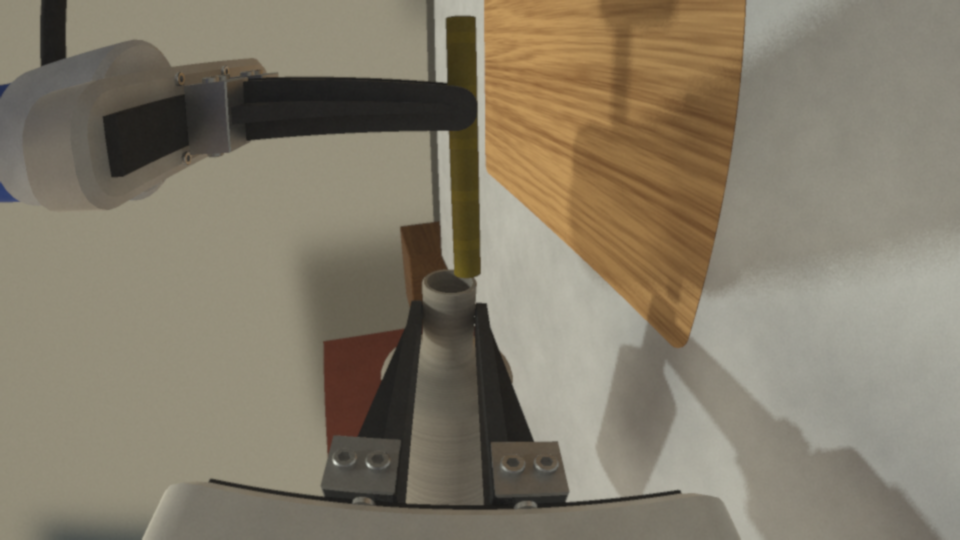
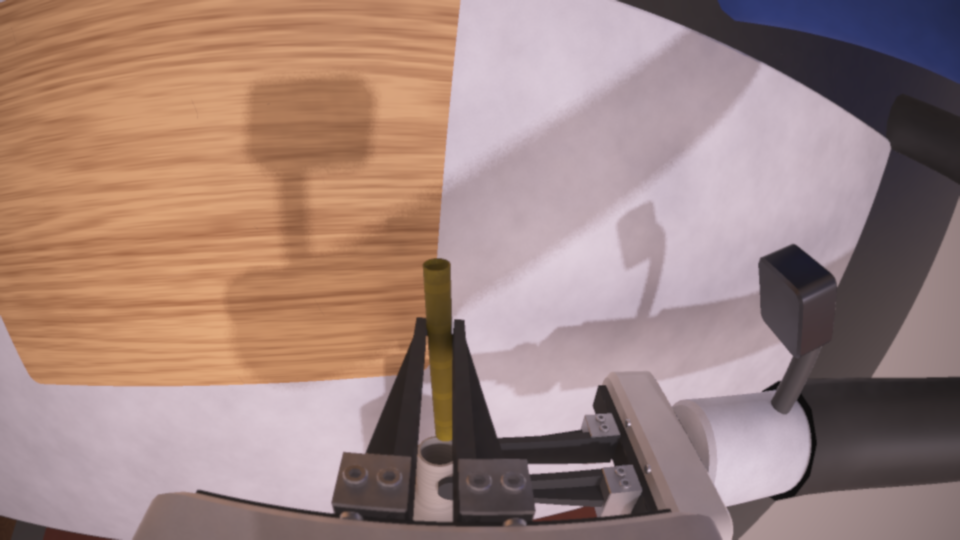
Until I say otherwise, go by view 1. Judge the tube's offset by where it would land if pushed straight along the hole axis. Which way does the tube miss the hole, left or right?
right
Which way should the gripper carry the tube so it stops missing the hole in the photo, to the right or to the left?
It should carry it to the left.
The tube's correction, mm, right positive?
-7 mm
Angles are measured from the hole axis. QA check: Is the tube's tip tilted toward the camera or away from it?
The tip is tilted 4.4° toward the camera.
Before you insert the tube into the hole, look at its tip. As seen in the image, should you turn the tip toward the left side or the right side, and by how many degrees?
The left side, 4.4 degrees
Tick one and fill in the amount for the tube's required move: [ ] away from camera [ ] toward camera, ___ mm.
Away from camera, 3 mm
